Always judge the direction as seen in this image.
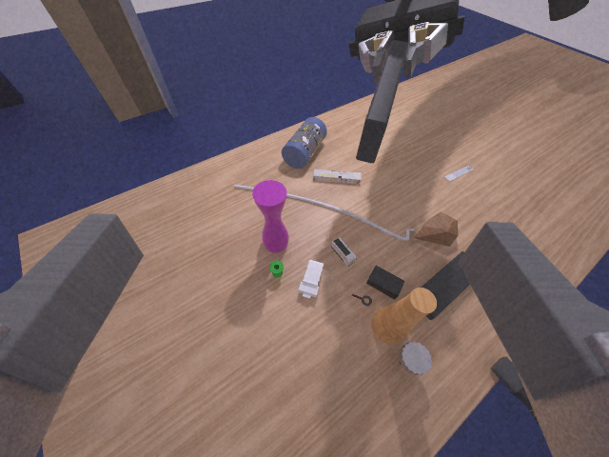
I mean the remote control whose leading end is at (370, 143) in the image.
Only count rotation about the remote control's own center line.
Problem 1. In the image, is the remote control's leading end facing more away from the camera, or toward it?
toward
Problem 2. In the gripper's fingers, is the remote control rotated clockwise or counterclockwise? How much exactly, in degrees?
clockwise, 19.9°
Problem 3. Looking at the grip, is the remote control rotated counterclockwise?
no
